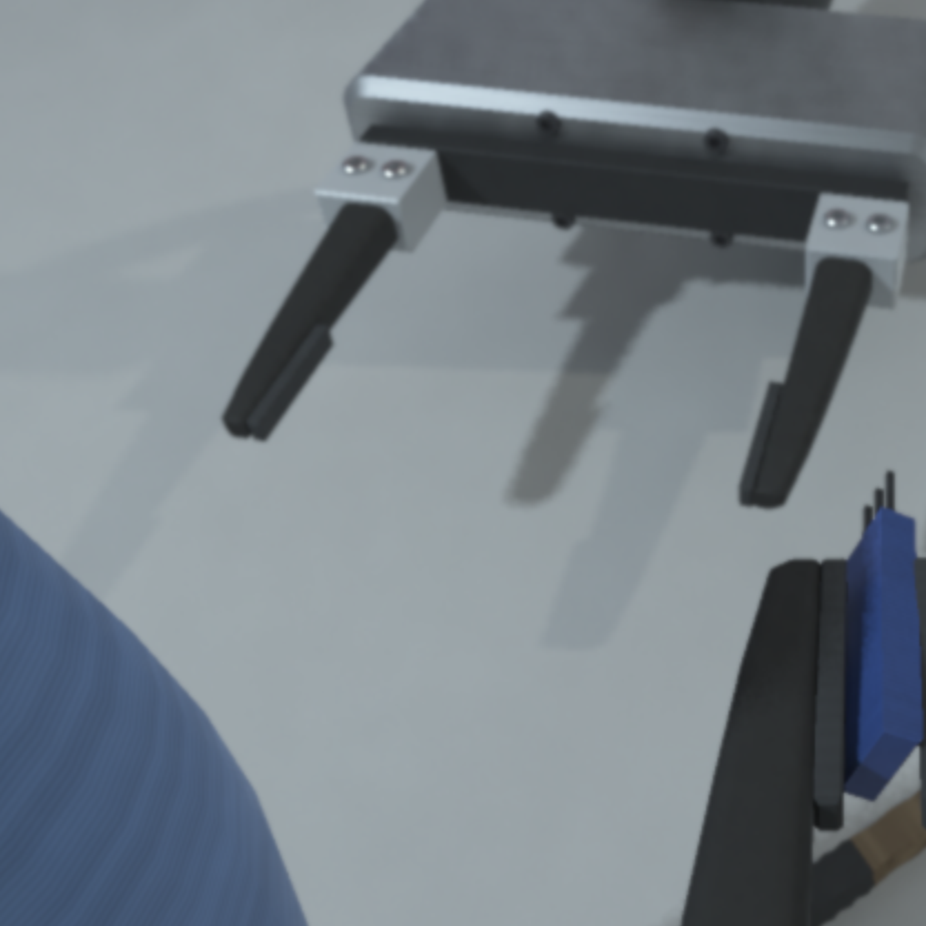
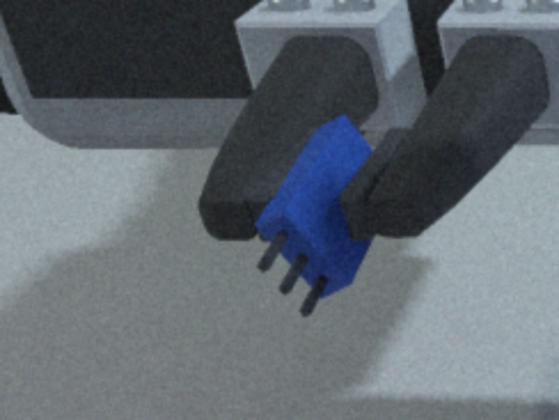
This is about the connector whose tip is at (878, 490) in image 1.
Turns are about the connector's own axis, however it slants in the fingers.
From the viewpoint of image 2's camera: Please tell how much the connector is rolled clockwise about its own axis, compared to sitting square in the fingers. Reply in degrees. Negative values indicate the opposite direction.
-26
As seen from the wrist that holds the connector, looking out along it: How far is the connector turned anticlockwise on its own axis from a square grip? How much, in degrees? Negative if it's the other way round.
-26
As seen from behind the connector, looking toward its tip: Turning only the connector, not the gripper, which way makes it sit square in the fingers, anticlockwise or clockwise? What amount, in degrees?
Anticlockwise, 26°
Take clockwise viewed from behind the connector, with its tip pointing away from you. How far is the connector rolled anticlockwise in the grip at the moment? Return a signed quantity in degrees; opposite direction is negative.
-26
